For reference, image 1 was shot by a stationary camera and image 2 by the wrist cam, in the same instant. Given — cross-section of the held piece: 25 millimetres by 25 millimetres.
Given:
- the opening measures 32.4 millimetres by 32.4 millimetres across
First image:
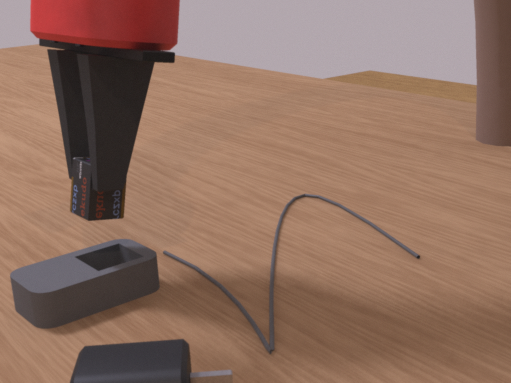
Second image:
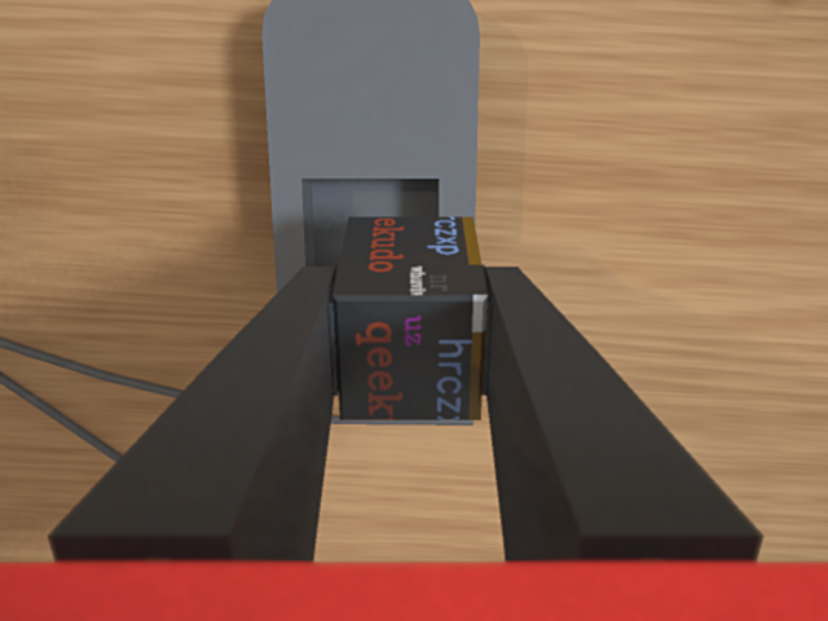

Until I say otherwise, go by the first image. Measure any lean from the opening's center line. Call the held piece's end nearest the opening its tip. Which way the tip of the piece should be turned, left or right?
It should be turned to the right.
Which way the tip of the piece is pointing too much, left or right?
It points too much to the left.
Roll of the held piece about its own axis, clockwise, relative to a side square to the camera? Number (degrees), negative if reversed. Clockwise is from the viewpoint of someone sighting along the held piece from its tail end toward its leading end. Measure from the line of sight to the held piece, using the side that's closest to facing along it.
-29
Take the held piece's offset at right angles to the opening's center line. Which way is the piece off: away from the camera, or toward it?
away
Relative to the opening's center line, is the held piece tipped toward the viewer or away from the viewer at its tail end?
away
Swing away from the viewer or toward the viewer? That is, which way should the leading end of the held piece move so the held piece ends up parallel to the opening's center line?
away
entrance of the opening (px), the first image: [109, 256]
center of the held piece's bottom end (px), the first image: [96, 215]
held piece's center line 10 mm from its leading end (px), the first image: [97, 200]
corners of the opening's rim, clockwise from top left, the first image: [74, 256], [118, 243], [144, 256], [98, 271]
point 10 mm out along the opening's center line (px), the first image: [107, 242]
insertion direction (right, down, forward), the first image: [0.05, 0.95, 0.30]
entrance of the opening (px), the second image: [371, 246]
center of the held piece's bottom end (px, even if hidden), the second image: [411, 271]
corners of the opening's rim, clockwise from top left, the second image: [301, 178], [439, 178], [437, 309], [307, 309]
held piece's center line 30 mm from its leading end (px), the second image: [410, 345]
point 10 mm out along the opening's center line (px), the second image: [369, 255]
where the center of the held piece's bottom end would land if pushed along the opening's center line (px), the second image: [411, 244]
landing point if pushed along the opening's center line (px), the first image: [101, 252]
